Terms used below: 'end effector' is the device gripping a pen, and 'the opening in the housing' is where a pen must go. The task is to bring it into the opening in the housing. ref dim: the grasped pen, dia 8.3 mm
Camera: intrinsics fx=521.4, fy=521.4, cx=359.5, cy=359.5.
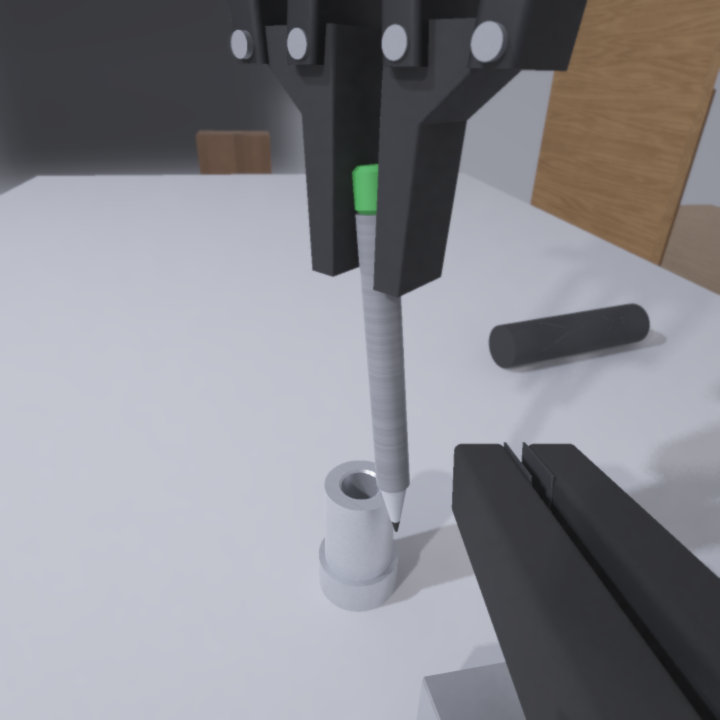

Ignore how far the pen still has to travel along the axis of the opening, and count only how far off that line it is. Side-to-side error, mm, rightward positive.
10.4 mm
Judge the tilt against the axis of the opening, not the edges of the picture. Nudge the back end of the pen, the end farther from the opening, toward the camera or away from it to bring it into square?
Toward the camera
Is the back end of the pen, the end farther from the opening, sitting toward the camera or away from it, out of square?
Away from it
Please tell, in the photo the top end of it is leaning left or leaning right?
left
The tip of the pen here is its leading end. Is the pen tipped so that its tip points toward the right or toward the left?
Its tip points toward the right.
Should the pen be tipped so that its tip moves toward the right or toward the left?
Its tip should move toward the left.
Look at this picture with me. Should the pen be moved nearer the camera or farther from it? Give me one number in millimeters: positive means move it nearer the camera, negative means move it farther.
-16.9 mm
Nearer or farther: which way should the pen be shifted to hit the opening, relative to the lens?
Farther
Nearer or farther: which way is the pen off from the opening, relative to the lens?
Nearer
